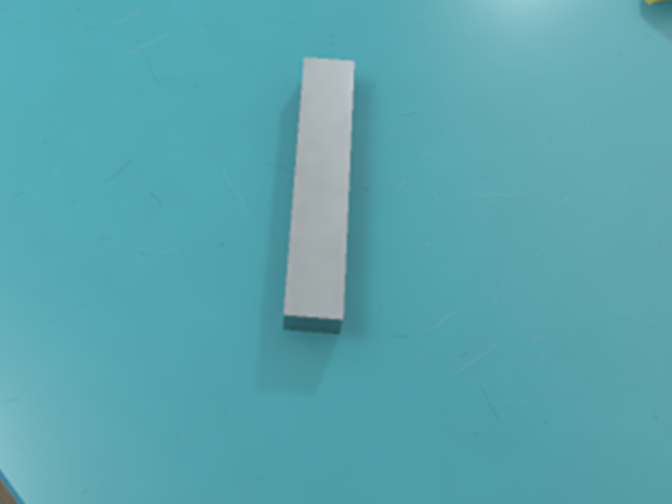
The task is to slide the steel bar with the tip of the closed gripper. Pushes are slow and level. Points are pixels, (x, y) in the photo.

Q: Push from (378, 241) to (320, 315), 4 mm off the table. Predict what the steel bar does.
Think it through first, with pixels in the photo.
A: In the photo, it goes mostly down.
The center of mass is at (320, 186).
The push's line passes right of the center of mass.
Pushing down, right of the center of mass, turns it clockwise.
Answer: It slides, and turns clockwise by about 10° (seen from above).
